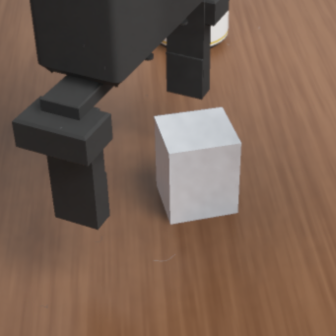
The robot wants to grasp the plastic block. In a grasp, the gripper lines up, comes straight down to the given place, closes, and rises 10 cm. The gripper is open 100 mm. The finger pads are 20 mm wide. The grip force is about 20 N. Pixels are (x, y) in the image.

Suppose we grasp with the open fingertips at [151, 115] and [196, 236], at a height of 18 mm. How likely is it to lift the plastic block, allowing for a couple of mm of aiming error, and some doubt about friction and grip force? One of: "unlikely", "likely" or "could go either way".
likely
